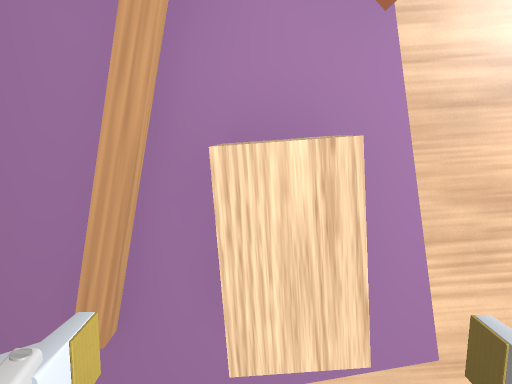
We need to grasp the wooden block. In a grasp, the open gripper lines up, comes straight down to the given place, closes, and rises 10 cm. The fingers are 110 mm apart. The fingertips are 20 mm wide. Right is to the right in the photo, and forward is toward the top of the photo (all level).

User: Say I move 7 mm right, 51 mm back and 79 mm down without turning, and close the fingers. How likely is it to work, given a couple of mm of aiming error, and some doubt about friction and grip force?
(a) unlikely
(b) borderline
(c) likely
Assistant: a
